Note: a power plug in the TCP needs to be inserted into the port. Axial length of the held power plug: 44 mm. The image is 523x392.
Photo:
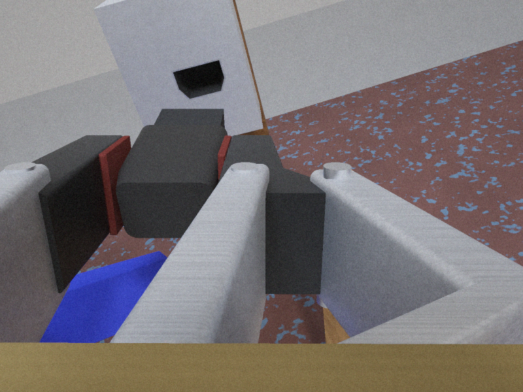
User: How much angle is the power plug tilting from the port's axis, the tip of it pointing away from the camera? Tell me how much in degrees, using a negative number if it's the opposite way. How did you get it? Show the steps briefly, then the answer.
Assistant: If it were straight, the power plug would be seen about 25° from end-on
It's seen about 26° from end-on
Its back end leans 26 - 25 = 1° farther from the camera, so its tip points closer to the camera
=> -1
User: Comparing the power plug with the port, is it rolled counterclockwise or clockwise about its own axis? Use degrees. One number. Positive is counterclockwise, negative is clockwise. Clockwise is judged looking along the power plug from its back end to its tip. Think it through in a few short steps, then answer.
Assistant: Across its tip, its midline runs from (164, 126) to (224, 126)
Matched to the port, that would run from (166, 132) to (223, 120)
So it's rolled about 13° clockwise
=> -13
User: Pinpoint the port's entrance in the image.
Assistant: (200, 80)
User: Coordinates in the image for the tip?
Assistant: (194, 126)
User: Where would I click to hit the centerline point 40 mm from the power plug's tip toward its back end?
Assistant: (171, 200)
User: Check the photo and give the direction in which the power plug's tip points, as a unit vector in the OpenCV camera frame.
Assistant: [0.01, -0.56, 0.83]
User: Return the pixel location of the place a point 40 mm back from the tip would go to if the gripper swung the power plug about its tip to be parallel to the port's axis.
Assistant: (182, 198)
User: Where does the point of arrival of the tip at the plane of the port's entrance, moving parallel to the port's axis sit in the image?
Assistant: (202, 79)
